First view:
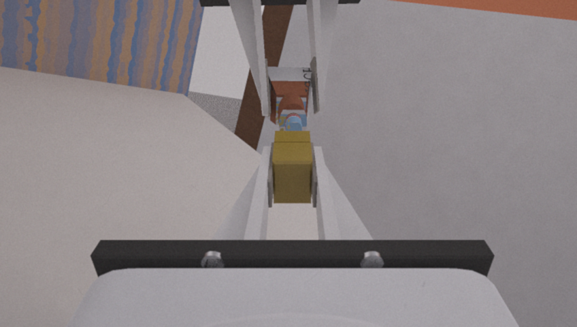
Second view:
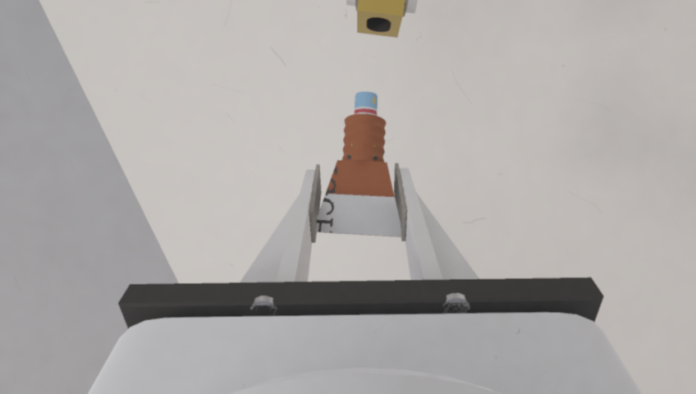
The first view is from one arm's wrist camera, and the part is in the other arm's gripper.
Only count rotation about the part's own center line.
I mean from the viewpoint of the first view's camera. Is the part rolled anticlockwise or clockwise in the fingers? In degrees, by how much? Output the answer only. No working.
clockwise, 2°
